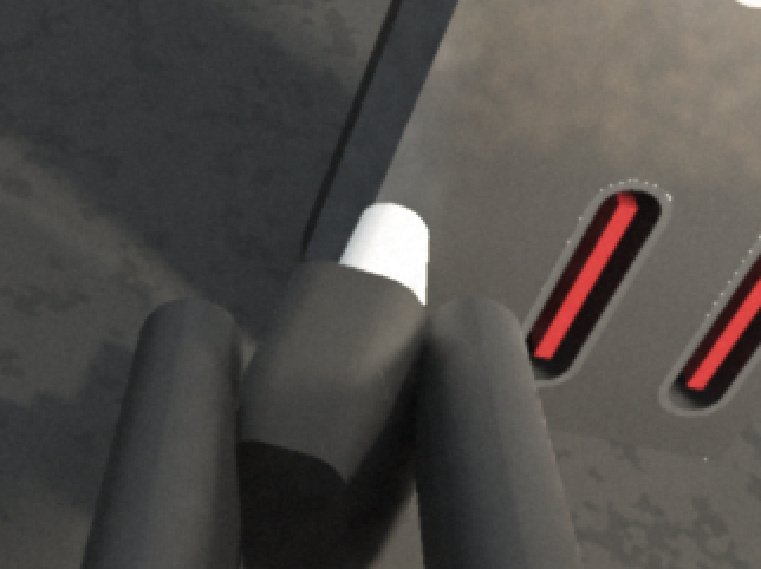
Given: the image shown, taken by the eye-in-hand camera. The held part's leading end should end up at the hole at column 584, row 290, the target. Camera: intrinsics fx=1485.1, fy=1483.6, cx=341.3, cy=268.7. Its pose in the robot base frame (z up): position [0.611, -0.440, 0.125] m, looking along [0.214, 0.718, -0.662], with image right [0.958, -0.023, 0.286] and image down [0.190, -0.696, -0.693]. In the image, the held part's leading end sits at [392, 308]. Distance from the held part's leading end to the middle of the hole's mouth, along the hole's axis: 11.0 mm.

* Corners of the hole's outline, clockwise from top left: [610, 184], [671, 198], [560, 383], [505, 372]
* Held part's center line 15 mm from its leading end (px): [343, 422]
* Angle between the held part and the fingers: 30°
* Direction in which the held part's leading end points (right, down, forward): [0.33, -0.70, 0.63]
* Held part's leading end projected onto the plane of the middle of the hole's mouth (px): [389, 235]
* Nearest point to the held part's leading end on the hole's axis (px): [597, 364]
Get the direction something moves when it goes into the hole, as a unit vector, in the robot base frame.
[0.01, 1.00, 0.00]
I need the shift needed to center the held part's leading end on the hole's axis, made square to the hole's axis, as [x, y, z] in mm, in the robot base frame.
[23.1, -0.3, -1.9]
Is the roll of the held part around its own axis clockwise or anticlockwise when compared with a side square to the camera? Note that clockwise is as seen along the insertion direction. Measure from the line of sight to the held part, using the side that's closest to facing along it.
Anticlockwise
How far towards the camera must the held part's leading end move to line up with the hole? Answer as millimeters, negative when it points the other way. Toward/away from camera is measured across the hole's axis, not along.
-11.6
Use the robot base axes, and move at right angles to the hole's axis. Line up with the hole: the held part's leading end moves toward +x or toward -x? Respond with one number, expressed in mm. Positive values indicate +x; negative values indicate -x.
23.1
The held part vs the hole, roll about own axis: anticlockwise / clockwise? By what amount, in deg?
16° anticlockwise
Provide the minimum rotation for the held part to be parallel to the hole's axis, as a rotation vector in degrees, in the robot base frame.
[-9, 0, 18]
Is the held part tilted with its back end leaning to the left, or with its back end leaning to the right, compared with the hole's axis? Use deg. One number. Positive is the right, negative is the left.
-20
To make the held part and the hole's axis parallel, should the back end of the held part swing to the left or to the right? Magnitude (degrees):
20° right
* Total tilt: 20°
